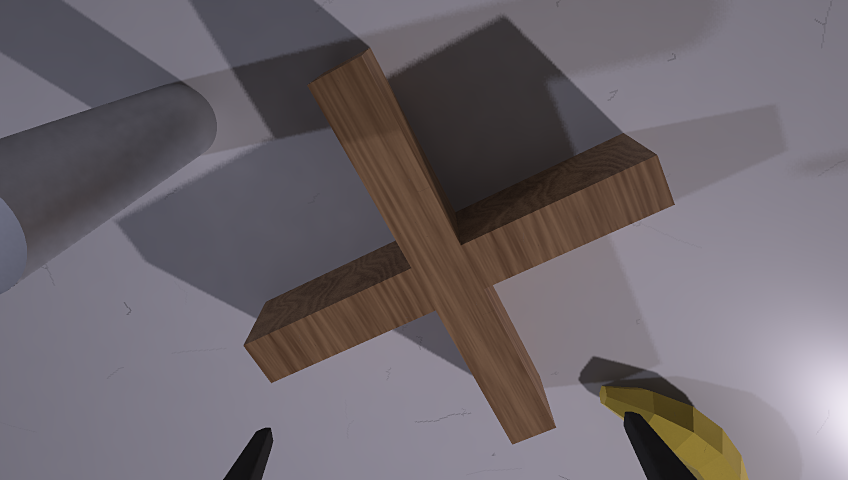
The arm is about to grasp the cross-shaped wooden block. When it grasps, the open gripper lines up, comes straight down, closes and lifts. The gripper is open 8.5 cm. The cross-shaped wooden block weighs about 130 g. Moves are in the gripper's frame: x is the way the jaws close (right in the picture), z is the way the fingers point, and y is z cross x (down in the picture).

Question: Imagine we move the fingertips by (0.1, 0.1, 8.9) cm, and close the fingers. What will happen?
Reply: It's held firmly, and lifts cleanly.

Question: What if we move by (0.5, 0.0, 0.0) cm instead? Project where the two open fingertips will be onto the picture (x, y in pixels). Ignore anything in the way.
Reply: (290, 433) and (642, 418)

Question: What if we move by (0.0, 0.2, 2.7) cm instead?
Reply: (295, 374) and (592, 361)

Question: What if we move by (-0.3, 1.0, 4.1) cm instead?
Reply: (298, 367) and (567, 355)
